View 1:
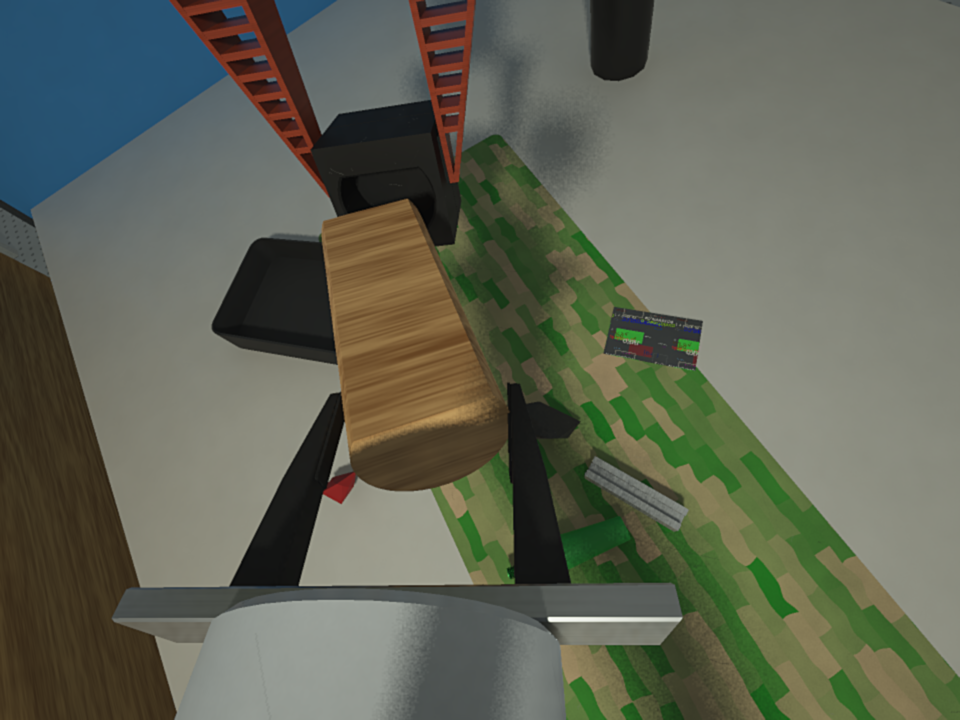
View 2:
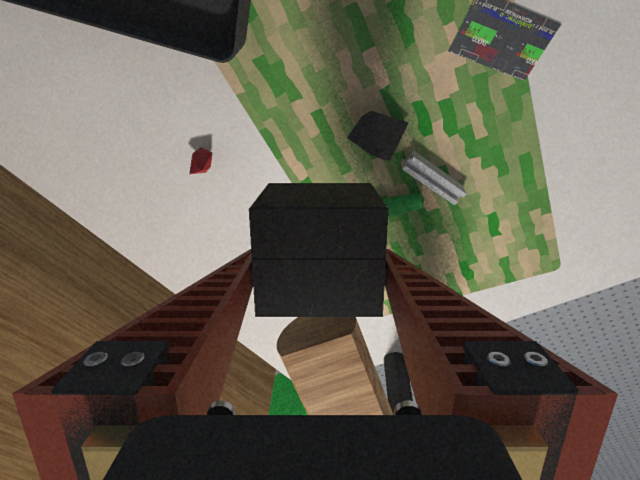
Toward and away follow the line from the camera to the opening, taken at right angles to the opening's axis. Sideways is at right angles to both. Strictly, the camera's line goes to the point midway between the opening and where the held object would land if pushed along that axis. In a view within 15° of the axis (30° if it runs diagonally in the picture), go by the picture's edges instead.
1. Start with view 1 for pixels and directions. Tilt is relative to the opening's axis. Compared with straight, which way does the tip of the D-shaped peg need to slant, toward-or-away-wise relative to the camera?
Toward the camera
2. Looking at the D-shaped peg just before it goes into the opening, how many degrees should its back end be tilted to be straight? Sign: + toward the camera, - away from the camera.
-10°
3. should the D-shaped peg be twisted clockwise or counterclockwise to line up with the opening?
counterclockwise
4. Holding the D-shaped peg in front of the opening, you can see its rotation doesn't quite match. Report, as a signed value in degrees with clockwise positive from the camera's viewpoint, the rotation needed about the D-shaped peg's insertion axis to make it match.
-2 degrees
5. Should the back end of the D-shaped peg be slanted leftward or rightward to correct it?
It should be slanted leftward.
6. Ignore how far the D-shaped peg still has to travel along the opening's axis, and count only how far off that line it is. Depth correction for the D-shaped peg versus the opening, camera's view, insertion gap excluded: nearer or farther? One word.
nearer
